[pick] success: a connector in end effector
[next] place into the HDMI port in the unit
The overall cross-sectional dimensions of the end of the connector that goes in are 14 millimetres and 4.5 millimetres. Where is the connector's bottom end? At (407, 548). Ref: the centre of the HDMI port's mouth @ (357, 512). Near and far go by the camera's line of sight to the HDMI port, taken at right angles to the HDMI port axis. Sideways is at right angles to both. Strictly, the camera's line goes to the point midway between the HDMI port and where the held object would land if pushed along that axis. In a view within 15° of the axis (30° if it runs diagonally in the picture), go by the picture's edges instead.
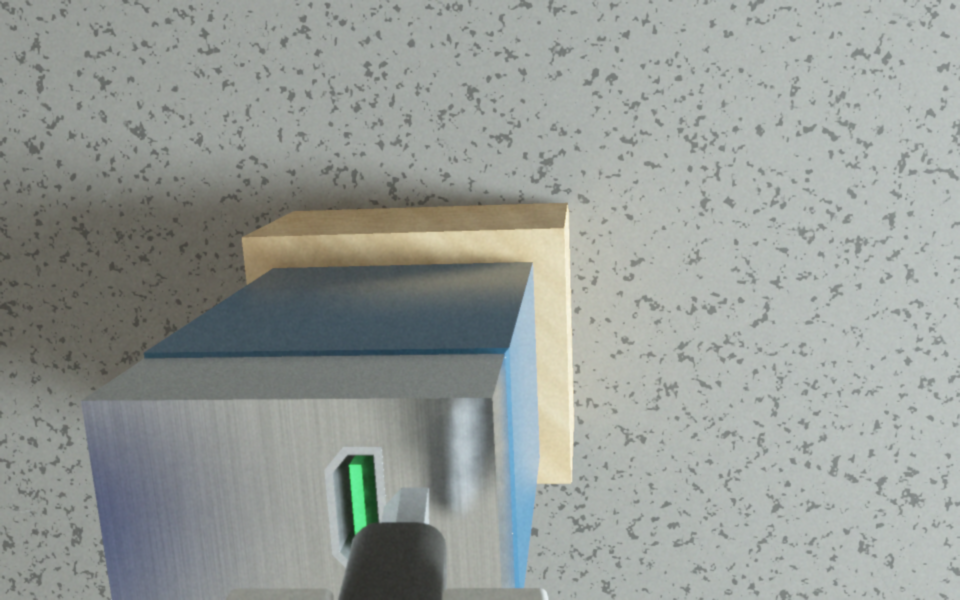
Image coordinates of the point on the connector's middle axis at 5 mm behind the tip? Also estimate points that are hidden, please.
(403, 574)

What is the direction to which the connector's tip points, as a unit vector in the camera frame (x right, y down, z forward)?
[-0.01, -0.25, 0.97]

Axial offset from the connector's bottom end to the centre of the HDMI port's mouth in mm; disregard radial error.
11.0 mm

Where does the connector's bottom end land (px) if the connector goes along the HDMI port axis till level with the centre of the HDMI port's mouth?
(425, 501)

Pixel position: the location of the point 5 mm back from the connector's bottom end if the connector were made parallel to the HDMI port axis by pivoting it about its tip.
(398, 574)

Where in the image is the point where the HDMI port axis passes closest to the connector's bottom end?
(332, 561)

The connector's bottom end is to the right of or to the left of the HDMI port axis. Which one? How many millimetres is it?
right, 6.6 mm

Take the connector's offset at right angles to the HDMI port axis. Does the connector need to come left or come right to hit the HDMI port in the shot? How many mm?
Left, 6.6 mm

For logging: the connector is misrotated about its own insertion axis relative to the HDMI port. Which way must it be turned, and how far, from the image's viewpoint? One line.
counterclockwise 2.8 degrees

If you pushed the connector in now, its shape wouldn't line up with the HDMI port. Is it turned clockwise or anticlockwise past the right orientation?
It's turned clockwise past it.

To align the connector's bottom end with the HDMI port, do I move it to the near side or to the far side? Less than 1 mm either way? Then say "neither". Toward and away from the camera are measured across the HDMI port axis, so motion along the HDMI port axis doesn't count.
far side

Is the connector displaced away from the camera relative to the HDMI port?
No

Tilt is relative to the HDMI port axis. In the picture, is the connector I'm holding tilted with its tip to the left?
Yes

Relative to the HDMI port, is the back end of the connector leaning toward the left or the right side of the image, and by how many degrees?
Toward the right side, 6.2 degrees
